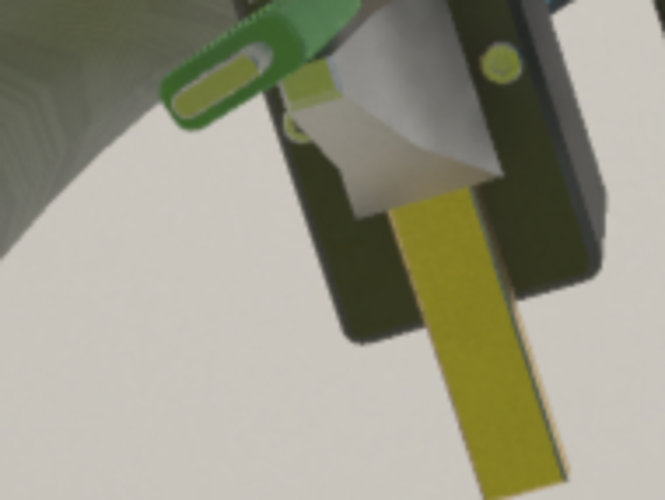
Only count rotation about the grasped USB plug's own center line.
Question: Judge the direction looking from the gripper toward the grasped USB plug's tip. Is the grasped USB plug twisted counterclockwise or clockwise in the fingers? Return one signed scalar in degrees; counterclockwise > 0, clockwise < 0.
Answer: -15
